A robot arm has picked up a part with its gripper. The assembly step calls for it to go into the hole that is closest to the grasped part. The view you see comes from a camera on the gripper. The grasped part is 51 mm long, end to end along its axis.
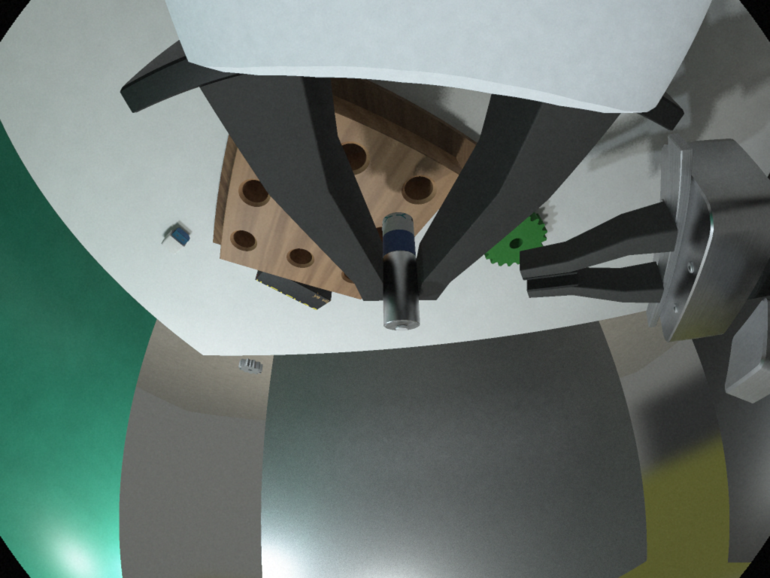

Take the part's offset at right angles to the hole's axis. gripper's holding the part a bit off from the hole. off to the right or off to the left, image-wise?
to the left
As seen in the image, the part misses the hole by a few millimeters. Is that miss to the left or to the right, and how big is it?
To the left, 12.8 mm
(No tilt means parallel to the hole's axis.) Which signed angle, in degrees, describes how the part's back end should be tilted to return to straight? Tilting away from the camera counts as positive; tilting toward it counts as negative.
-13°
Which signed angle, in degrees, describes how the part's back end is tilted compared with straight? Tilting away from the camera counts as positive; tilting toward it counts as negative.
+13°
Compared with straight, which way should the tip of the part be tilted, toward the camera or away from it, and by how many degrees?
Away from the camera, 13°
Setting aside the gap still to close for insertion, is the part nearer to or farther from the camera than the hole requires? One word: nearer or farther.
farther
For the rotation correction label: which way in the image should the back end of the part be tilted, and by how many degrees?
Right, 4°
